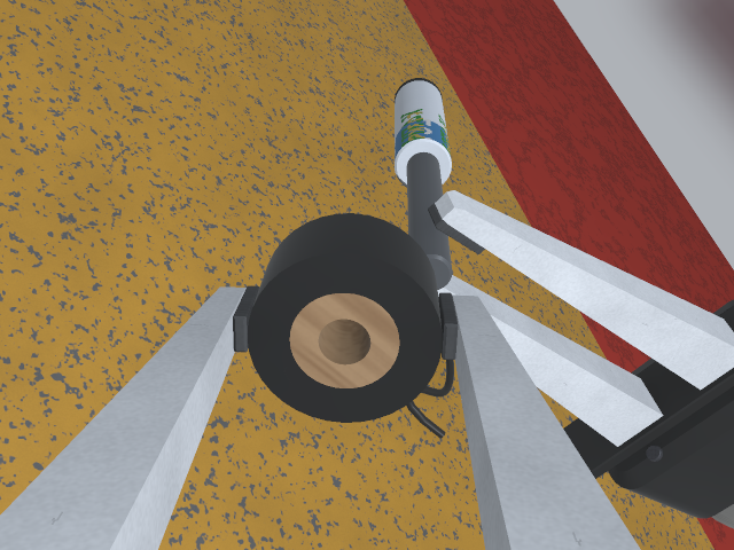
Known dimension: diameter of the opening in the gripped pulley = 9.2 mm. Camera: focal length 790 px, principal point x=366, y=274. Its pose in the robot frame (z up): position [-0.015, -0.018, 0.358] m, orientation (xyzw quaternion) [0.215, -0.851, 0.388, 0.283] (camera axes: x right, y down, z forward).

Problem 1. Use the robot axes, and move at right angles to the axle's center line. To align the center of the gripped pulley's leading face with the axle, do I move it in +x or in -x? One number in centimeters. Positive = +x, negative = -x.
-1.28
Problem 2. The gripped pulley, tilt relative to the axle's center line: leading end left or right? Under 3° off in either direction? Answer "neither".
neither
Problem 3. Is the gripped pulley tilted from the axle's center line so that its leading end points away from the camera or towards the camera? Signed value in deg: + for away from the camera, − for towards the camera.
+5
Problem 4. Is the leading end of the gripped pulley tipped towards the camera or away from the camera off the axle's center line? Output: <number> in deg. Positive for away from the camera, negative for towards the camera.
+5
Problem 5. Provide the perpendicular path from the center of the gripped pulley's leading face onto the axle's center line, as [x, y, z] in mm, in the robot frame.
[-12.8, -1.7, 9.9]
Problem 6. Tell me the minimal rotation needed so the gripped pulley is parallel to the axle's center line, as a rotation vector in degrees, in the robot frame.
[-4, -1, 4]
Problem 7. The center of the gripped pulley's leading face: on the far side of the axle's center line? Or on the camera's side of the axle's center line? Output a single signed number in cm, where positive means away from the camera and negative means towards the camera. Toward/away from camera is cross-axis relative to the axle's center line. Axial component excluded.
-0.11
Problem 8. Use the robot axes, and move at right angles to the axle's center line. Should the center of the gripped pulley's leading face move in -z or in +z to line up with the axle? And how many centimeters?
+z, 0.99 cm
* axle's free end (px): x=430, y=274
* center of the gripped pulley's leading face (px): x=350, y=293
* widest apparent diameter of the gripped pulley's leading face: 173 px
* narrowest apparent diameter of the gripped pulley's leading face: 154 px
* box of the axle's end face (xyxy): [412, 258, 449, 290]
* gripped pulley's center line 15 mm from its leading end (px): x=346, y=330
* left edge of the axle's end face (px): x=412, y=274
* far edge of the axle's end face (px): x=430, y=290
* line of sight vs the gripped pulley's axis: 27°
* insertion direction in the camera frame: [0.03, -0.51, 0.86]
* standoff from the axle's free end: 0.95 cm
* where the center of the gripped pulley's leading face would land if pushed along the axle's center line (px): x=352, y=268
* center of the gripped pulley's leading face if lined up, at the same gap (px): x=432, y=298
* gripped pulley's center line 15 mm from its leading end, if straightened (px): x=346, y=336
